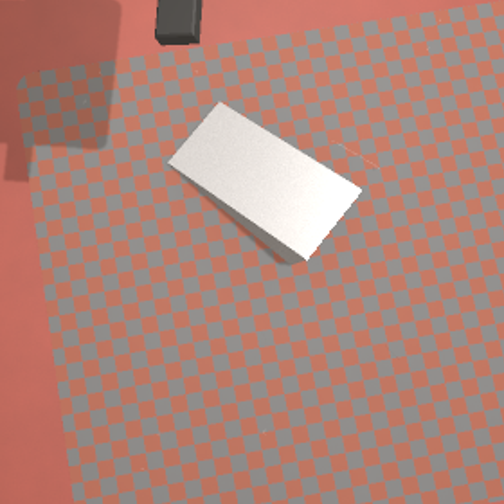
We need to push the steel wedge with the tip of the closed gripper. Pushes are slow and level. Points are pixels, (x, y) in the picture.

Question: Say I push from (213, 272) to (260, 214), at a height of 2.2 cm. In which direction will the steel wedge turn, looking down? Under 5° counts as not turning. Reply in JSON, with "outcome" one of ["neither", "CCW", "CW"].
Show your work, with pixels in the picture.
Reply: In the picture, it goes mostly up.
The center of mass is at (276, 192).
The push's line passes through the center of mass.
Pushing up, through the center of mass, slides it with almost no turn.
Answer: {"outcome": "neither"}
